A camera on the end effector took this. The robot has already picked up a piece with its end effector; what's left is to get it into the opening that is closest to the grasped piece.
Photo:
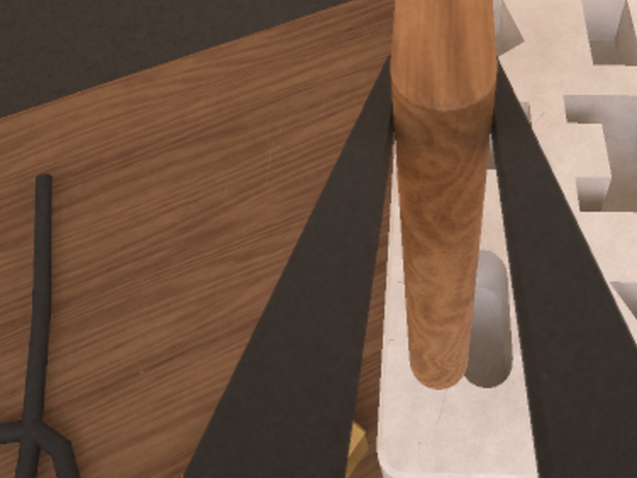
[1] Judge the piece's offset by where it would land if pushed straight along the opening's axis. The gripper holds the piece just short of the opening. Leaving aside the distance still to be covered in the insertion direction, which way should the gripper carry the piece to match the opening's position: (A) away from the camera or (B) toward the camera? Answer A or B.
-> A
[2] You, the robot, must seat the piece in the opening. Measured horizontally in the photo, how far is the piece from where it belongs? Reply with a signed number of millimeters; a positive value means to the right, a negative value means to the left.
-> -13.0 mm
